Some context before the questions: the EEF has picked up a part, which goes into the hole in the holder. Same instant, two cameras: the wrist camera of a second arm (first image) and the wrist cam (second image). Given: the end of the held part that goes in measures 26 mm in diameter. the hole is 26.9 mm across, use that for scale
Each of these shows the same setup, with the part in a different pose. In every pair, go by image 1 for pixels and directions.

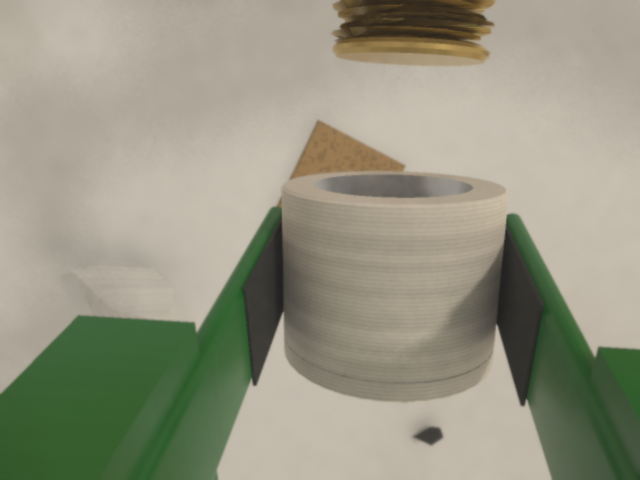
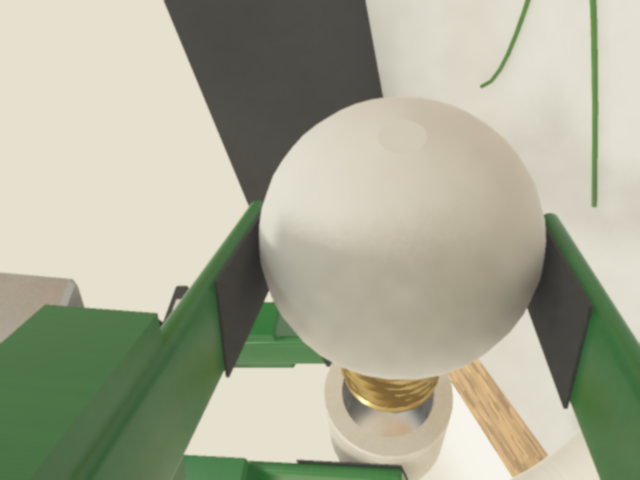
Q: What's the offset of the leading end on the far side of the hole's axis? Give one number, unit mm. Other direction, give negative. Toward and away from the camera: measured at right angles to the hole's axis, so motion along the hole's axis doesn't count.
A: +0.4
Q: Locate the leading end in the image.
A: [408, 59]
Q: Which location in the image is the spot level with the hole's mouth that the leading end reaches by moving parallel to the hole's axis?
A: [403, 184]
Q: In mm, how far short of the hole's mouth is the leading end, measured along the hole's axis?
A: 20.3 mm

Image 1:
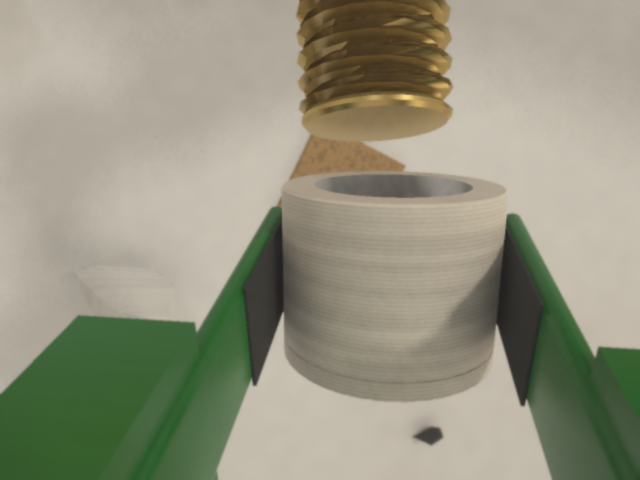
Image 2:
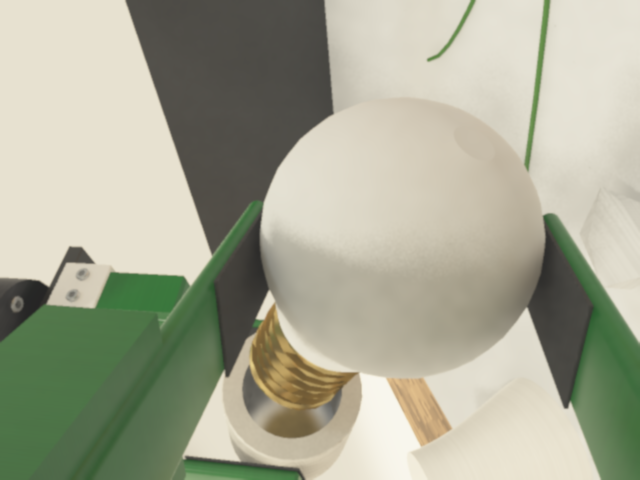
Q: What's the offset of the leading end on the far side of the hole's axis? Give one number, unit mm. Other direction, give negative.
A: +0.1
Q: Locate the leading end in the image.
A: [375, 125]
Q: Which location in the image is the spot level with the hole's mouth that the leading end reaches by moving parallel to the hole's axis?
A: [374, 183]
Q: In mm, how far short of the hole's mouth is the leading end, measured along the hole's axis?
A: 9.8 mm

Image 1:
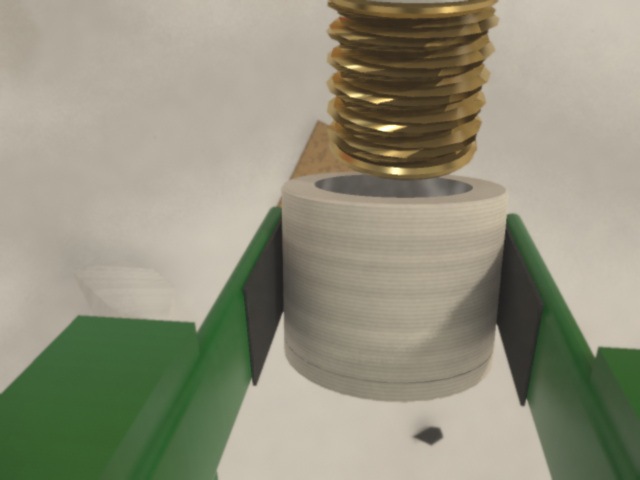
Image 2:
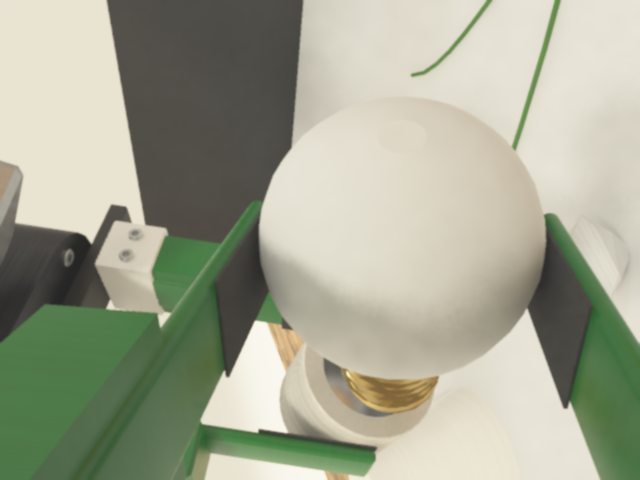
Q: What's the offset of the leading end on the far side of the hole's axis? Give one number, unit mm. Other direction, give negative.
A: +3.3
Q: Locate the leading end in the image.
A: [401, 148]
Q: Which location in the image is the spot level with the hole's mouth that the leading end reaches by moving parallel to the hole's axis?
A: [399, 181]
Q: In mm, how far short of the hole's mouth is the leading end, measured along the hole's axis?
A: 5.9 mm

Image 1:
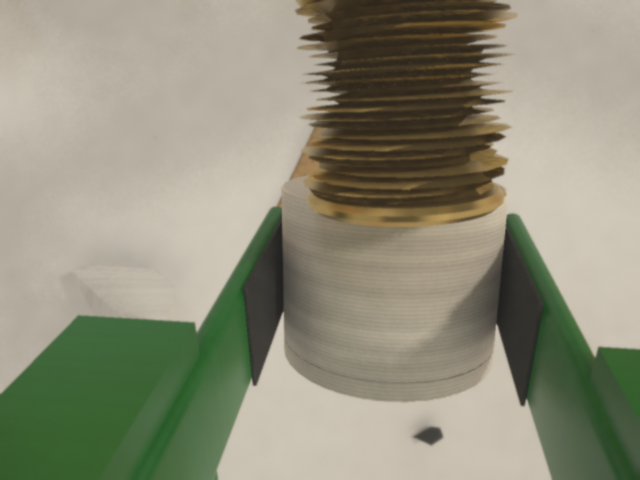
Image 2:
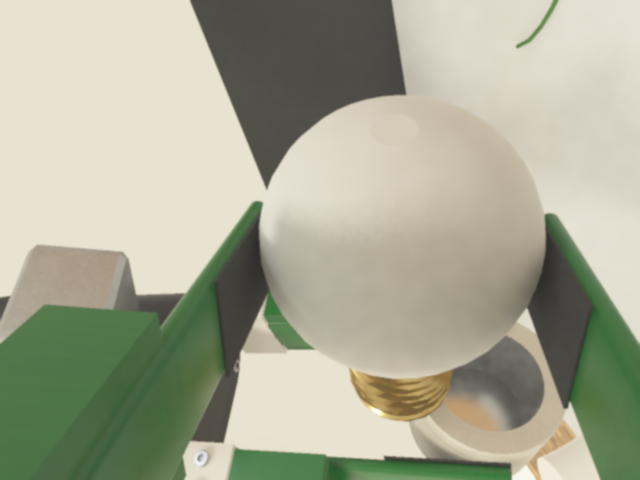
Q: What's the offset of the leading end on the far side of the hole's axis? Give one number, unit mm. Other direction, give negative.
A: -22.4
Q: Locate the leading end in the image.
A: [402, 202]
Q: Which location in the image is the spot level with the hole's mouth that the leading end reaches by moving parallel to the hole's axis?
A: [402, 209]
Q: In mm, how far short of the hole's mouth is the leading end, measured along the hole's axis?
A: 0.9 mm
